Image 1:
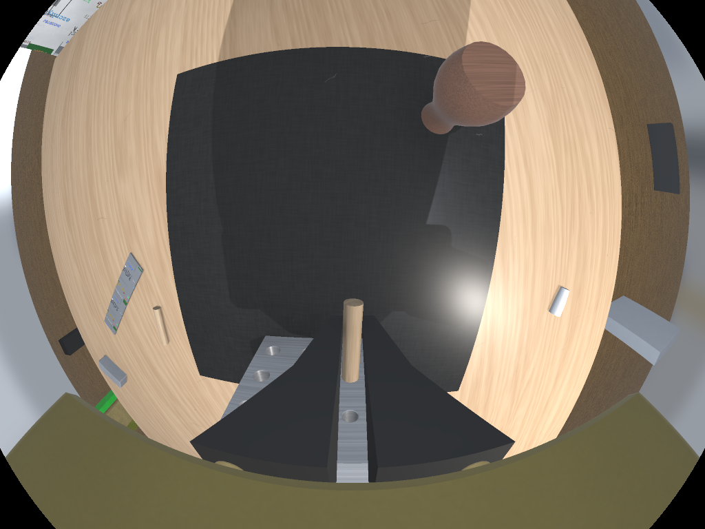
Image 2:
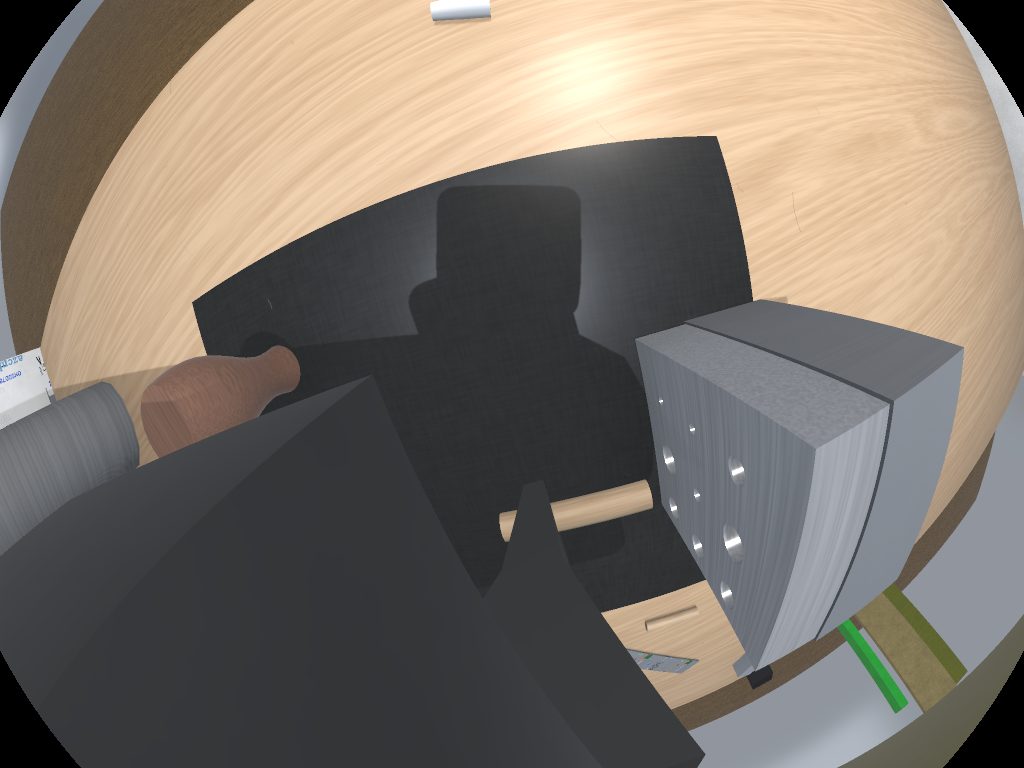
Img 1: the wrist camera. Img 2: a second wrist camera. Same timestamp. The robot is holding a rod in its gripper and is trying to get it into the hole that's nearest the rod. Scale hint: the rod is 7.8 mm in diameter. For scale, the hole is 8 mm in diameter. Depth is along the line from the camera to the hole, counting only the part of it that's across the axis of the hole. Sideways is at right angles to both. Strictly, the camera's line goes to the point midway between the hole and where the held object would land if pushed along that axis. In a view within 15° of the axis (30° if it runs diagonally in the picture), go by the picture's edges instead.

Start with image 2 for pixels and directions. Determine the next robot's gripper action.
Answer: Tilt the rod's back end 3 deg down in the image, pivoting on its leading end. Move the rod 2.8 mm down in the image and 3.3 mm towards the camera. Then guide it straight in.
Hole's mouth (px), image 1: x=350, y=416
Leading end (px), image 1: x=350, y=377
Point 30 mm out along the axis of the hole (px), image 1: x=349, y=373
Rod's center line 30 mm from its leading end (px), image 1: x=352, y=320
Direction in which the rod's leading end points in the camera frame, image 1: [-0.04, 0.97, 0.25]
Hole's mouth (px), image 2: x=736, y=471
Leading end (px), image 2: x=648, y=493
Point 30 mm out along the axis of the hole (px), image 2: x=630, y=511
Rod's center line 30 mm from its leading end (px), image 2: x=533, y=521
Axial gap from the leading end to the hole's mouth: 23.8 mm
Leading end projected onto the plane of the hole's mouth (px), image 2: x=728, y=463
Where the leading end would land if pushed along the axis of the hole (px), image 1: x=350, y=409
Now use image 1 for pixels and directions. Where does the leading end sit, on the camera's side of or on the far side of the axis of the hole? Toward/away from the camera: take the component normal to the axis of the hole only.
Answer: Far side
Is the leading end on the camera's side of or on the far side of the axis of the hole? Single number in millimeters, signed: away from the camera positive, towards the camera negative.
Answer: +4.3
